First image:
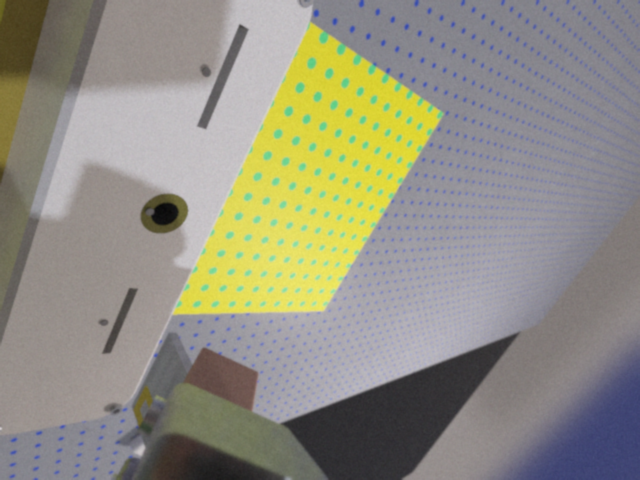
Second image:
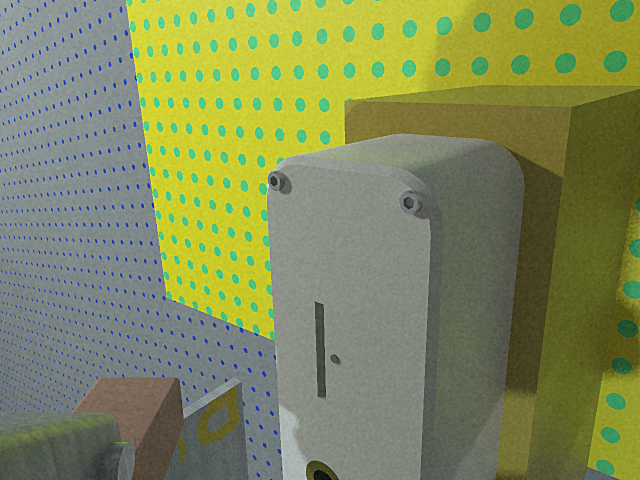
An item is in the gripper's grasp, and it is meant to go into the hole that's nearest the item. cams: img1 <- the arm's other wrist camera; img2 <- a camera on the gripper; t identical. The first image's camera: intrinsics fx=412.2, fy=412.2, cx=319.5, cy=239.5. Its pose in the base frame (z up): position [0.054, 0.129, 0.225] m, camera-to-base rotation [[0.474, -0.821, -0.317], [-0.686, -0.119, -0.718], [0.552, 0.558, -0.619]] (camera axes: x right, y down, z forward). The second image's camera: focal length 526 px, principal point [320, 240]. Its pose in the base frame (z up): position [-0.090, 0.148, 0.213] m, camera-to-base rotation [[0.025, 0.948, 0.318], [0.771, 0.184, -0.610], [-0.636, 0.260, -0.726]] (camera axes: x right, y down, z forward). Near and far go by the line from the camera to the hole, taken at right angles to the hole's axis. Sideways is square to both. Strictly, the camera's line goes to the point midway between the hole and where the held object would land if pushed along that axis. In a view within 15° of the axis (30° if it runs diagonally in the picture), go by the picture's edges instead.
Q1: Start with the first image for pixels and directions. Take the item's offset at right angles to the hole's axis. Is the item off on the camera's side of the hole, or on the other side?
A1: the camera's side
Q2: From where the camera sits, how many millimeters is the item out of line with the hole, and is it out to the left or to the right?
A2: 3.4 mm, to the right
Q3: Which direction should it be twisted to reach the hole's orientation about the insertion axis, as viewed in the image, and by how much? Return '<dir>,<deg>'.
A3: counterclockwise,2
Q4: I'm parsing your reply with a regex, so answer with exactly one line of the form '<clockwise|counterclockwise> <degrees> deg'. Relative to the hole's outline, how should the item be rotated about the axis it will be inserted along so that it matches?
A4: counterclockwise 2 deg
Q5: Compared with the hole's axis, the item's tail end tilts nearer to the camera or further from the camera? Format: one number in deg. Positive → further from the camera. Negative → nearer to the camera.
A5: -1
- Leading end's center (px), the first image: [153, 369]
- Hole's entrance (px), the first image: [119, 322]
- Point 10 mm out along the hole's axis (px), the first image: [128, 347]
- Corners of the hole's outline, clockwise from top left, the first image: [129, 288], [138, 288], [110, 353], [101, 354]
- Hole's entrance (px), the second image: [320, 352]
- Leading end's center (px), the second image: [242, 431]
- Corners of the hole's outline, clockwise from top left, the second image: [314, 301], [323, 304], [326, 401], [317, 397]
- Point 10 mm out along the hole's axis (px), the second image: [290, 372]
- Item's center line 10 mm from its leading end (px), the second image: [201, 461]
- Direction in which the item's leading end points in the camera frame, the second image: [0.63, -0.28, 0.73]
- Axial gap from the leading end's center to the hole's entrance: 23.9 mm
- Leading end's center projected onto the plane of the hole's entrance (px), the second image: [320, 376]
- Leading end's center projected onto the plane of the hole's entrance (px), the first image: [127, 305]
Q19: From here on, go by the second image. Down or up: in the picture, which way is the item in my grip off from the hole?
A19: down
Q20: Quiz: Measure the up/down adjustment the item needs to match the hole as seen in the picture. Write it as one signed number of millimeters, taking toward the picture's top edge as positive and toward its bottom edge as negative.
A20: +4.3 mm
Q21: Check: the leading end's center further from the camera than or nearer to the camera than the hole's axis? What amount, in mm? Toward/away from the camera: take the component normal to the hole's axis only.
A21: 4.5 mm further
